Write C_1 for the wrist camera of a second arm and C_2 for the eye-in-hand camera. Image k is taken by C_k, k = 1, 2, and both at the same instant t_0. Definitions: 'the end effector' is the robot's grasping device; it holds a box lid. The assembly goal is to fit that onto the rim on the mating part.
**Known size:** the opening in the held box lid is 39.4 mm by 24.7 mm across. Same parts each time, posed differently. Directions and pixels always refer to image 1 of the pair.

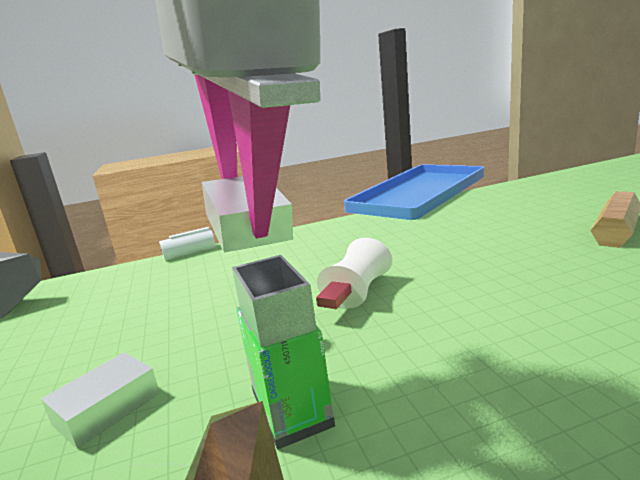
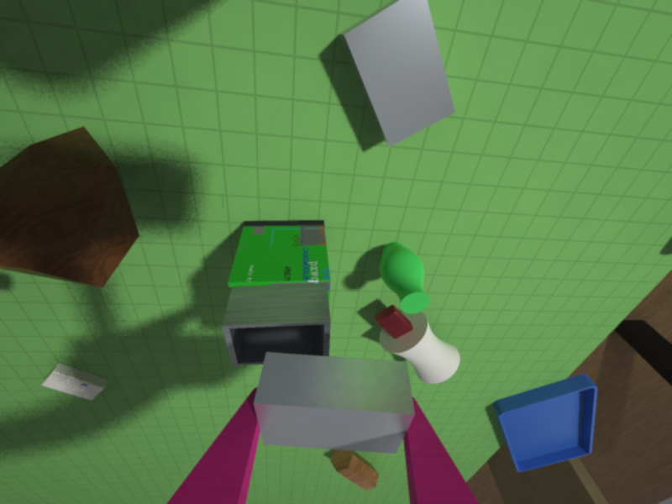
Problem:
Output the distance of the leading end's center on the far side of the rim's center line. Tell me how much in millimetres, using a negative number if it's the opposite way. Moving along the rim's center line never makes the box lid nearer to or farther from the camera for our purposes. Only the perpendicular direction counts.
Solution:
+18.8
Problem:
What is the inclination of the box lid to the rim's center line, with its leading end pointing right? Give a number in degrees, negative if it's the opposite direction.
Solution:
-4.4
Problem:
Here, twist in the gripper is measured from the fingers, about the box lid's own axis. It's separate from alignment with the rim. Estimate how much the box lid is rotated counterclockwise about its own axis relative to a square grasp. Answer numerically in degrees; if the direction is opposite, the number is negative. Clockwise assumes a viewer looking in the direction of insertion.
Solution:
-1.5
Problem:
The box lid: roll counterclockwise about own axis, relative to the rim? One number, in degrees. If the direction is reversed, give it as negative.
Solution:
-0.8

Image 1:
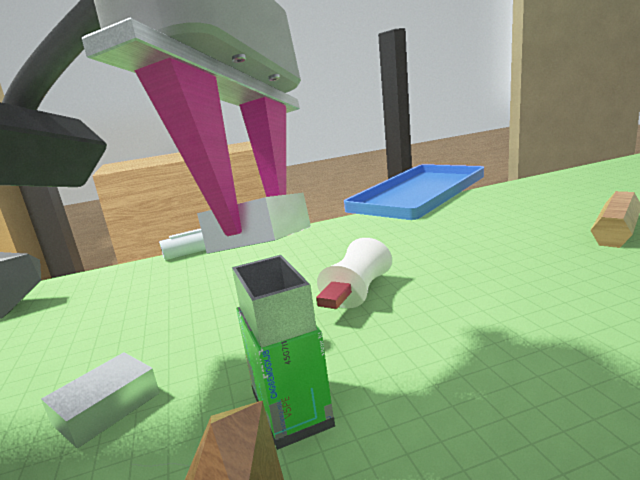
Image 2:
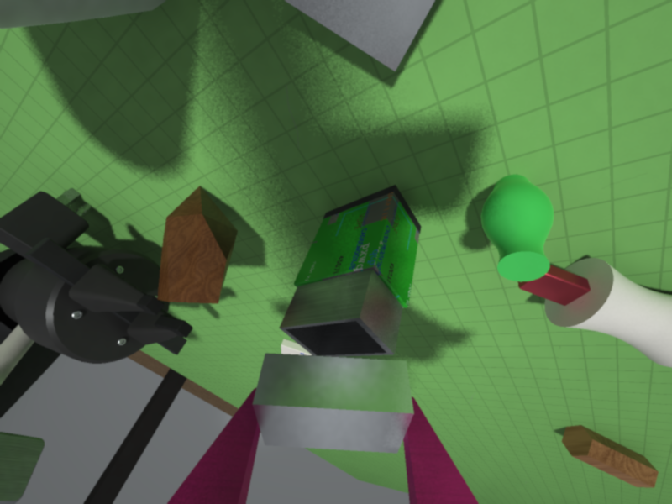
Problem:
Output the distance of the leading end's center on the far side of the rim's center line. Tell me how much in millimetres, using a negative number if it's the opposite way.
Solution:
+4.4
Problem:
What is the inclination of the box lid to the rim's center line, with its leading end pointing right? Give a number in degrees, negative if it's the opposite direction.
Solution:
+3.1
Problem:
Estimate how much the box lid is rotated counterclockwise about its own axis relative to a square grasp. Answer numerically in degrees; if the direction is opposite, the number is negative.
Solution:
0.0
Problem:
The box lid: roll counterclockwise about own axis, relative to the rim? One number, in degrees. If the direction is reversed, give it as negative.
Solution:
-36.4
